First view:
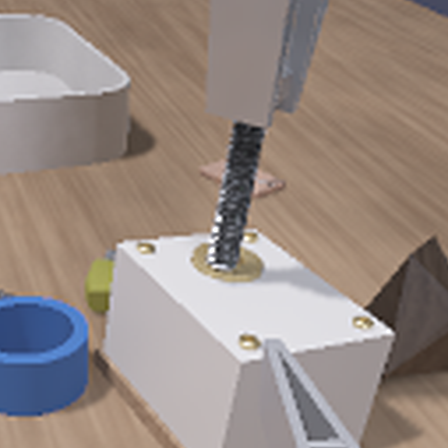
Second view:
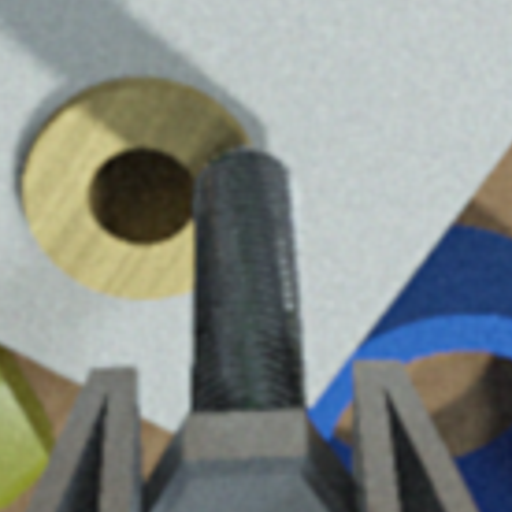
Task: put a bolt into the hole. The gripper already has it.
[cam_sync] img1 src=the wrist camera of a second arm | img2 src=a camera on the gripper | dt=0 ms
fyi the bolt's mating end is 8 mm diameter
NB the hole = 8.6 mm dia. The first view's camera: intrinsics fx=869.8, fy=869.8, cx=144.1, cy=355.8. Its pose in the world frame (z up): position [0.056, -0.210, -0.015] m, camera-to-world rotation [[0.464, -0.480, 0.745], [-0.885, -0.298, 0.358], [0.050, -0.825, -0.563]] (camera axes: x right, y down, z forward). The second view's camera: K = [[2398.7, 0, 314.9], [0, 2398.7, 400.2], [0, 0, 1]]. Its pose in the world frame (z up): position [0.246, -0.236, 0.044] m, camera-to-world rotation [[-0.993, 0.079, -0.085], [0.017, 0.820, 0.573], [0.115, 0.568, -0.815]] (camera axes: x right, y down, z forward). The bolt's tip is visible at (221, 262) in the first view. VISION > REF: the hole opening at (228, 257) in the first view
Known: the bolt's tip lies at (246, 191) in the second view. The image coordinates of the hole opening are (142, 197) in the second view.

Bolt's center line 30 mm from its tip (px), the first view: (245, 144)
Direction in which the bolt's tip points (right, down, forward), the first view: [-0.14, 0.85, 0.52]
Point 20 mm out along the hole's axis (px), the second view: (136, 327)
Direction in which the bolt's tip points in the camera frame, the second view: [-0.03, -0.53, 0.85]
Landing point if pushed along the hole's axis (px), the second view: (245, 179)
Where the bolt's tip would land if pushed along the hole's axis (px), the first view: (220, 270)
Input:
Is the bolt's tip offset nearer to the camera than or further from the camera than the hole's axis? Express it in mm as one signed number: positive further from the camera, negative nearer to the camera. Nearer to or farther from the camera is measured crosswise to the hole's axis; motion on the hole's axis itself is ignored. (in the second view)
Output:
-1.7
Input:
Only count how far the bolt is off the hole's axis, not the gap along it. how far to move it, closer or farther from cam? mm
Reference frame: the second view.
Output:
farther, 1.7 mm
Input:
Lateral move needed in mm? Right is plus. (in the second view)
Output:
-8.0 mm
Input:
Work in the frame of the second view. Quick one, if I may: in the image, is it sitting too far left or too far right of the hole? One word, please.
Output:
right
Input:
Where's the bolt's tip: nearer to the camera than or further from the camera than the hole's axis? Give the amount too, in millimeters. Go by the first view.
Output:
Nearer, 8.0 mm
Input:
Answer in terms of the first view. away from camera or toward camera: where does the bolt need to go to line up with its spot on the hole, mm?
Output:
away from camera, 8.0 mm
